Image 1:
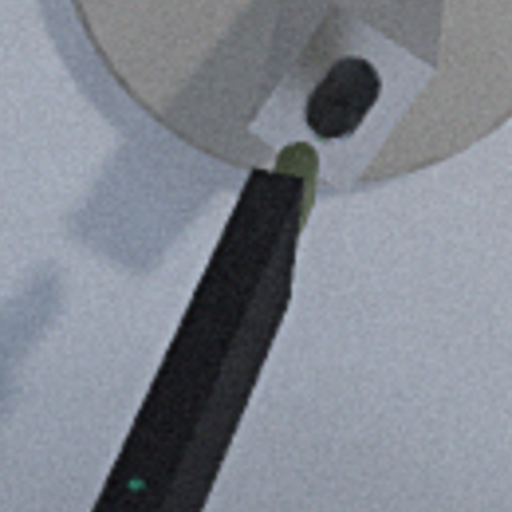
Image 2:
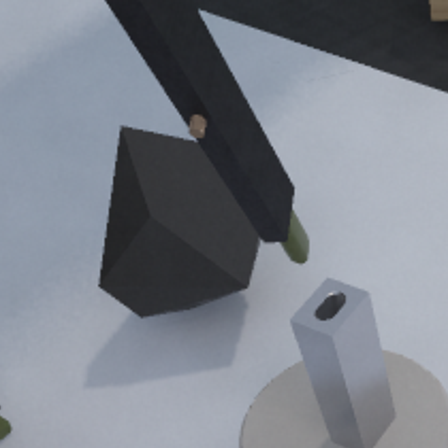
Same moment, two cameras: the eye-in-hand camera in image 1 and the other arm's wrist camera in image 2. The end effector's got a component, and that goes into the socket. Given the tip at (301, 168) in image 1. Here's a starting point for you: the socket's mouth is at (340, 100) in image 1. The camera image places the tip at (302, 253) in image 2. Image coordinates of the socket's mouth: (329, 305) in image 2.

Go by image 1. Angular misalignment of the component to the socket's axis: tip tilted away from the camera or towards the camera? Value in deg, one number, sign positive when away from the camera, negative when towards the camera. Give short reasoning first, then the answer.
If it were straight, the component would be seen about 22° from end-on
It's seen about 34° from end-on
Its back end leans 34 - 22 = 12° away from the camera, so its tip points towards the camera
Answer: -12
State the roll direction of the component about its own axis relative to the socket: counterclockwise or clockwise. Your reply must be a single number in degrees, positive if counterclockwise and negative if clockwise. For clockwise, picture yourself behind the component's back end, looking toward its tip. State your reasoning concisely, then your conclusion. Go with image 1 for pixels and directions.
Across its tip, its midline runs from (286, 164) to (316, 171)
Matched to the socket, that would run from (288, 159) to (314, 176)
So it's rolled about 26° counterclockwise
Answer: 26
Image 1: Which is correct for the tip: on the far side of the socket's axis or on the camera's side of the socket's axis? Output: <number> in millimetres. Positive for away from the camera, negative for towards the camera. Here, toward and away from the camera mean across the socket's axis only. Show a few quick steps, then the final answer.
Image 1: tip at (301, 168), socket at (340, 100)
Image 2: tip at (302, 253), socket at (329, 305)
Let g be the gap along the axis, d the offset away from image 1's camera, and s the offset to the right in image 1
s ≈ -1.4 mm
In image 1 it looks 4.1 mm out along the axis: 0.35 g + 0.94 d + 0.01 s = 4.1
In image 2 it looks 7.2 mm out along the axis: 0.73 g - 0.63 d - 0.26 s = 7.2
Solving: g = 9.9 mm, d = 0.7 mm
Answer: 0.7
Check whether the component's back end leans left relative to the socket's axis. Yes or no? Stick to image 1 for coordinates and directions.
yes
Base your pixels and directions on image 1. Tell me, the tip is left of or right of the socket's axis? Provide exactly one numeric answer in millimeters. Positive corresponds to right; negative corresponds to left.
-1.4
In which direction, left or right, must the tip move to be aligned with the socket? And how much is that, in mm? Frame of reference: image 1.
1.4 mm right
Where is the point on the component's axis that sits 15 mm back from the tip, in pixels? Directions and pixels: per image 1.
(236, 315)
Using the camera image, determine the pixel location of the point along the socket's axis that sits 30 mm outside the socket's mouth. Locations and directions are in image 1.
(299, 309)
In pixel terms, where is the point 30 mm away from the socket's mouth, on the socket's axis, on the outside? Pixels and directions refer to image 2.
(273, 104)
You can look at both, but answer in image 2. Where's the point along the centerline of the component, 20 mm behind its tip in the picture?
(230, 132)
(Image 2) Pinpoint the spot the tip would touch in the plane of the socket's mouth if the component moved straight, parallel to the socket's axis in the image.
(319, 309)
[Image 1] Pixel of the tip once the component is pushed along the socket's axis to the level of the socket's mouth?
(315, 106)
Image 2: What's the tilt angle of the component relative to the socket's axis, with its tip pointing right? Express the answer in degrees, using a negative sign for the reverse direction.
10
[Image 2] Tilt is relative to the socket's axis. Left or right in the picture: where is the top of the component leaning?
Left
